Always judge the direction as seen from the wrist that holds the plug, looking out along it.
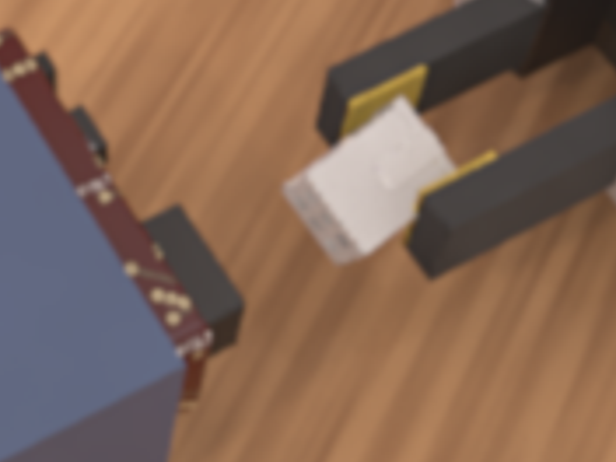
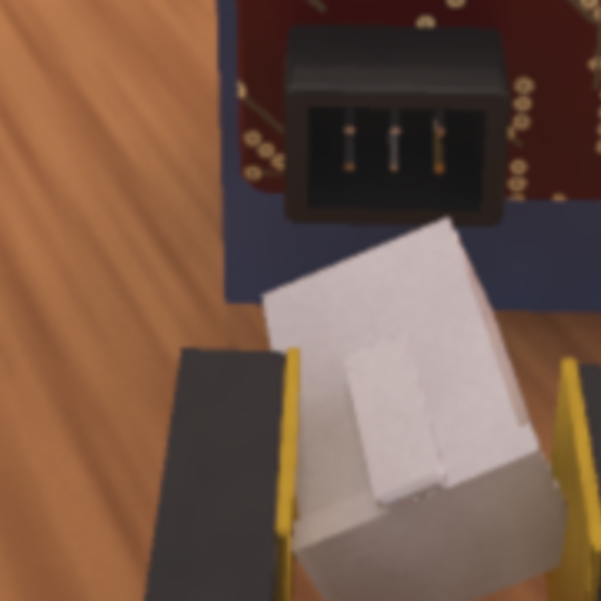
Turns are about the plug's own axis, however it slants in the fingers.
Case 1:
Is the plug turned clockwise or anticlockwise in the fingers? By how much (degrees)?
anticlockwise, 23°
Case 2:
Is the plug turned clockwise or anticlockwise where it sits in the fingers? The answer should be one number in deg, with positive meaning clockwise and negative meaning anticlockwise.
-23
